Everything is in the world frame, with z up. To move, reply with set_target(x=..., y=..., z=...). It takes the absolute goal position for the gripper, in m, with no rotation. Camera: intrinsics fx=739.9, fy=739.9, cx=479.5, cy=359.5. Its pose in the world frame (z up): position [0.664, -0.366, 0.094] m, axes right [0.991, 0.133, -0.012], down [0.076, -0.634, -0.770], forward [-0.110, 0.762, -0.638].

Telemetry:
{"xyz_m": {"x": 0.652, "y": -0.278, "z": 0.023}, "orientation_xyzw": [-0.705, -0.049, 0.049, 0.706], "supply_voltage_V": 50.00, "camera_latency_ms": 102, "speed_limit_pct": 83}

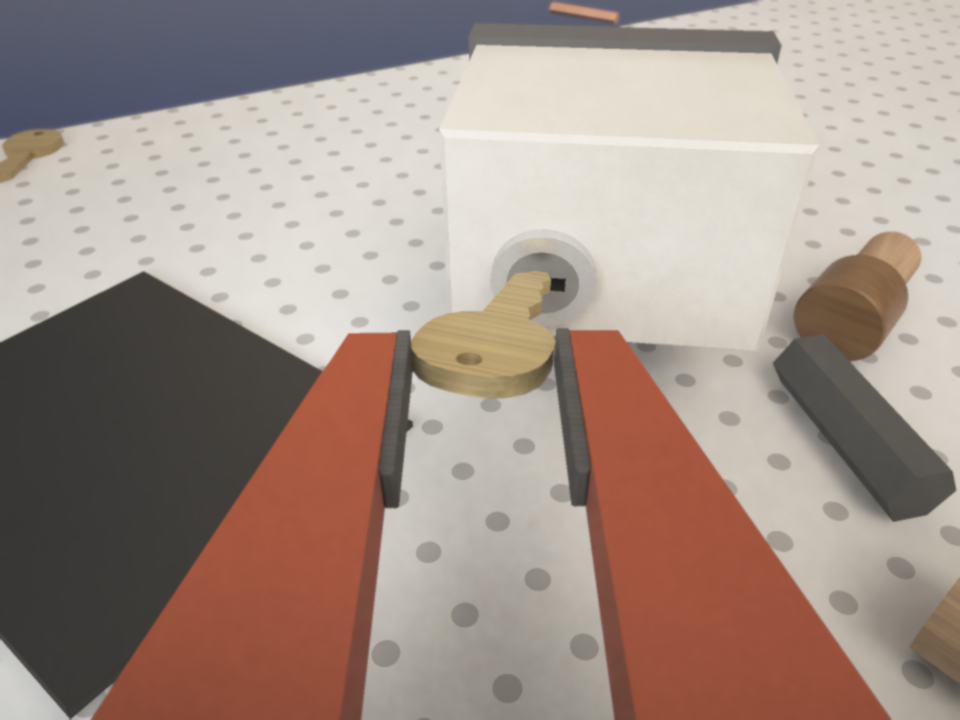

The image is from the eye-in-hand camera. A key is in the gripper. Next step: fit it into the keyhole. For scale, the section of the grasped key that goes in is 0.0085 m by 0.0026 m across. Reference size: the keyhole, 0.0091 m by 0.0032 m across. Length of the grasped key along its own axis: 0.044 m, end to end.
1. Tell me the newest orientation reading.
[-0.705, -0.049, 0.049, 0.706]
